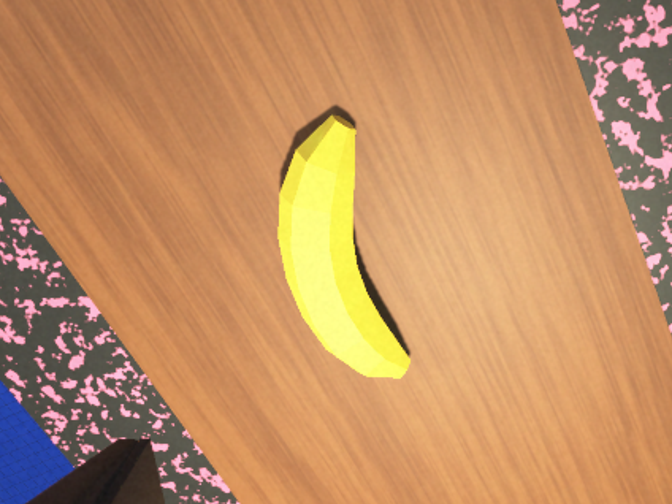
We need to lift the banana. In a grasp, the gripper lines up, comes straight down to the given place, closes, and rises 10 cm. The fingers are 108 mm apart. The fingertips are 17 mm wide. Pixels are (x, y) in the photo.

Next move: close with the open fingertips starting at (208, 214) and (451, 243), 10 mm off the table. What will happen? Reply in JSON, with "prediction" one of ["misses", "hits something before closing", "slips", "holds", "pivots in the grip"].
{"prediction": "holds"}
